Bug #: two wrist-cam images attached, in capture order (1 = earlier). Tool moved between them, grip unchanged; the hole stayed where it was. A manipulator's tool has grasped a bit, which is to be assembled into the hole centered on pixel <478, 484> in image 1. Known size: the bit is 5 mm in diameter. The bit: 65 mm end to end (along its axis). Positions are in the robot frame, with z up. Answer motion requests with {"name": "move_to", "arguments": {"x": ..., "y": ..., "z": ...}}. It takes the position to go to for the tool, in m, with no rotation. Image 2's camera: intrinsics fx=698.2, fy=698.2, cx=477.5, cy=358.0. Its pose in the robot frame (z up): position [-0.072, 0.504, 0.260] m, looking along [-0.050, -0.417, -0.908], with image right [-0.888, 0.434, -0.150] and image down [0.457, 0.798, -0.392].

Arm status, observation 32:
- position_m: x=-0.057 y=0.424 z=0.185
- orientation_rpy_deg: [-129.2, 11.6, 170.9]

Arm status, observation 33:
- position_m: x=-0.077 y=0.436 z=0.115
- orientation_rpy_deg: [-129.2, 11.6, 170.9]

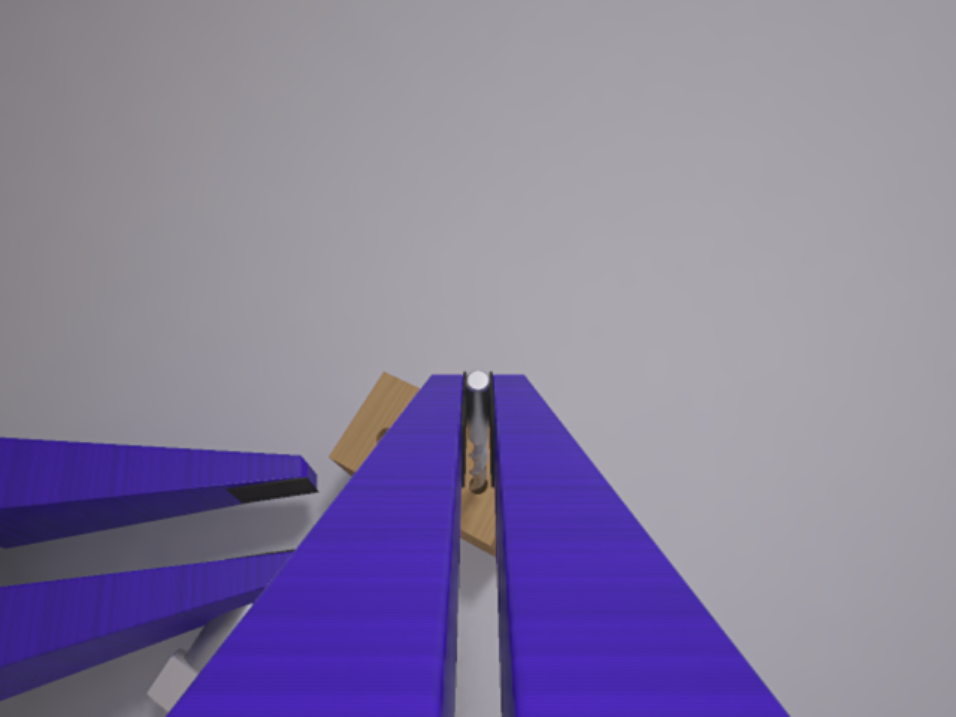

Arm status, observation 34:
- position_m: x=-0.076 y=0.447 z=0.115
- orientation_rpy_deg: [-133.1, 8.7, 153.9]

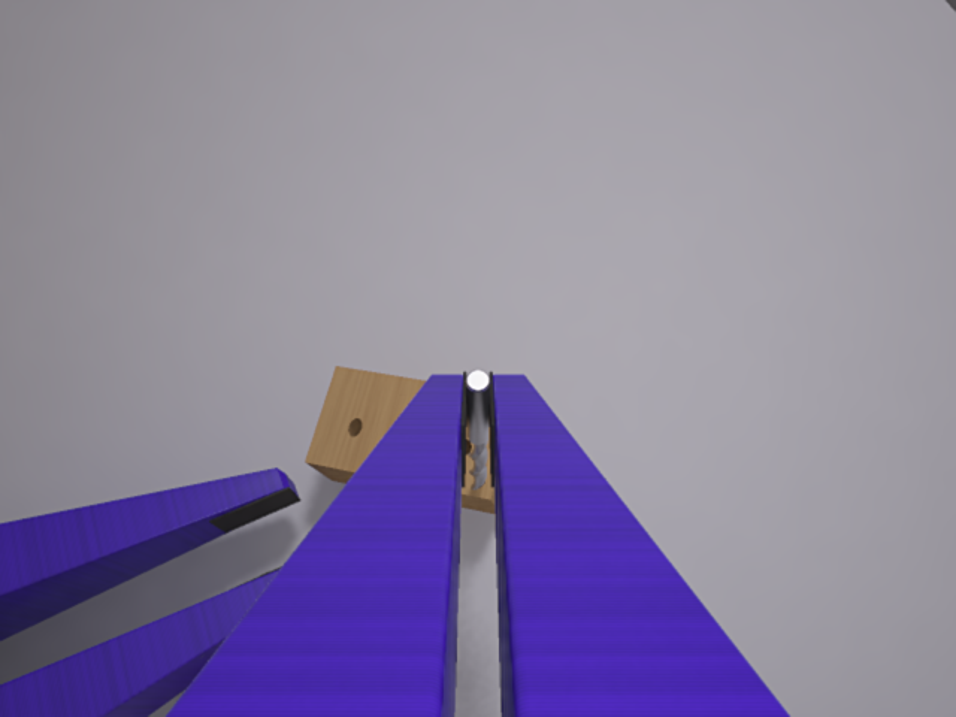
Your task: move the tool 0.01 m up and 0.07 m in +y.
{"name": "move_to", "arguments": {"x": -0.076, "y": 0.517, "z": 0.125}}
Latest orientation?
[-133.1, 8.7, 153.9]
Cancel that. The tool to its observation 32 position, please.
{"name": "move_to", "arguments": {"x": -0.057, "y": 0.424, "z": 0.185}}
